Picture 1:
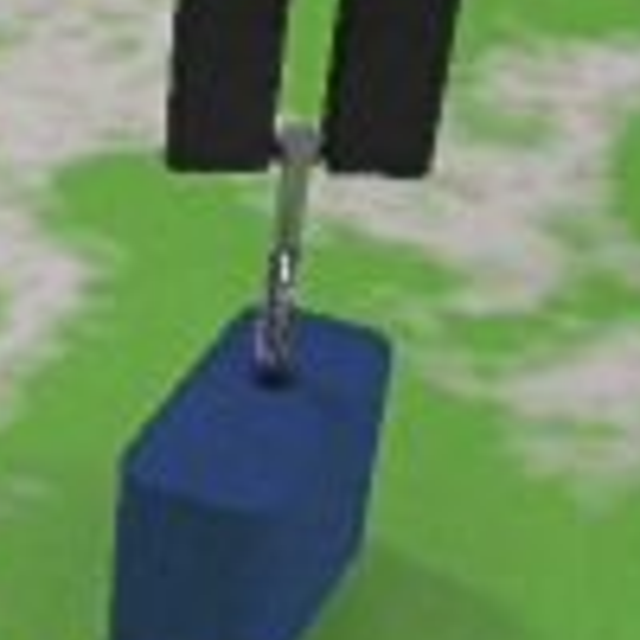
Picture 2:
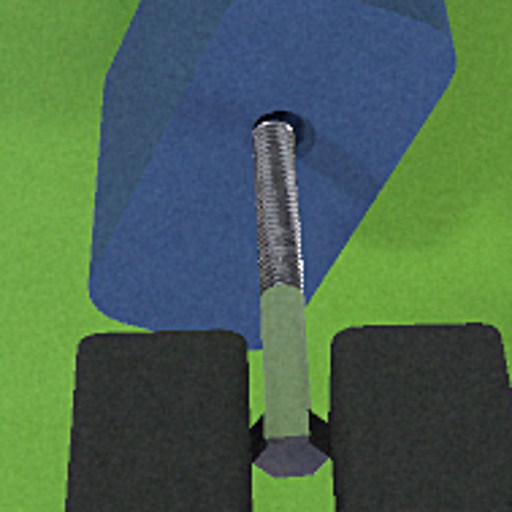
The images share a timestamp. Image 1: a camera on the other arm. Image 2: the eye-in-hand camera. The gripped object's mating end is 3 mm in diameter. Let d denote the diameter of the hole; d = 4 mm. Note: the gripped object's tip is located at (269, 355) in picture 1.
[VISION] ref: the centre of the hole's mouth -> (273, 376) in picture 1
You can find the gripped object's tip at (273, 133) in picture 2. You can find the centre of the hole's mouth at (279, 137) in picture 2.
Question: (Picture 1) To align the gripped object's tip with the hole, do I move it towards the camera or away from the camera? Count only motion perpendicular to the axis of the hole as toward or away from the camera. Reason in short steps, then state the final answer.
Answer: Picture 1: tip at (269, 355), hole at (273, 376)
Picture 2: tip at (273, 133), hole at (279, 137)
Let g be the gap along the axis, d the offset away from picture 1's camera, and s the offset to the right in picture 1
s ≈ -0.7 mm
In picture 1 it looks 2.0 mm out along the axis: 0.84 g + 0.54 d = 2.0
In picture 2 it looks -0.3 mm out along the axis: 0.66 g - 0.75 d + 0.1 s = -0.3
Solving: g = 1.4 mm, d = 1.5 mm
Answer: Towards
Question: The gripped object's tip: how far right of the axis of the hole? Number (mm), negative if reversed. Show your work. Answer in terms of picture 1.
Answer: Tip at (269, 355), hole at (273, 376)
Gap along the axis ≈ 1.4 mm
Pushed straight in, it lands at (267, 367)
Its miss has a component of 6.5 px left
Scale that way ≈ 9.75 px/mm
Offset = 6.5 / 9.75 = 0.7 mm
Answer: -0.7
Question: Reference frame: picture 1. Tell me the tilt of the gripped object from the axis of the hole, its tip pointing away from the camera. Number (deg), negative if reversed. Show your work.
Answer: Tip at (269, 355)
20 mm back along its center line: (292, 194)
If it were straight, that would be at (290, 179)
The difference has a component of 13.2 px towards the camera
At about 5.07 px/mm, that's 13.2 / 5.07 = 2.6 mm
Its tail end leans asin(2.6 / 20) = 7° that way, so its tip points away from the camera
Answer: 7
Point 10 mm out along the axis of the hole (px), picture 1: (283, 291)
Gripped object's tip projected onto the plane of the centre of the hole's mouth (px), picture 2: (272, 120)
